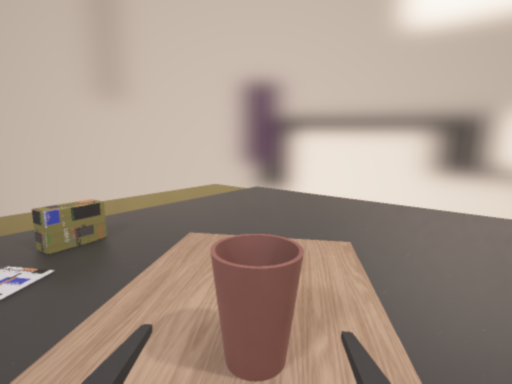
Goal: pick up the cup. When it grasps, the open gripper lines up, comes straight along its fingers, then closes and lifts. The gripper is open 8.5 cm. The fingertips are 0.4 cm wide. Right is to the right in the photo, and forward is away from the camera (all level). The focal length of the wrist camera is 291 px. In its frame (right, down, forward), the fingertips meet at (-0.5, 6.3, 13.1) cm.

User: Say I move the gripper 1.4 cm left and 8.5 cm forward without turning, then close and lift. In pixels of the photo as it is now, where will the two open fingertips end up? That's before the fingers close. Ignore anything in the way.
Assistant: (173, 254) and (288, 257)

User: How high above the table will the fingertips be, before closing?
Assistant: 9.6 cm

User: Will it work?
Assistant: No.

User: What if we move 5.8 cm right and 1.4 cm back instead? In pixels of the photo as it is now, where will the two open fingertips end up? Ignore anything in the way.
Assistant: (283, 350) and (497, 359)

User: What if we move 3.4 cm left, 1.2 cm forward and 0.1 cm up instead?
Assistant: (92, 309) and (264, 315)
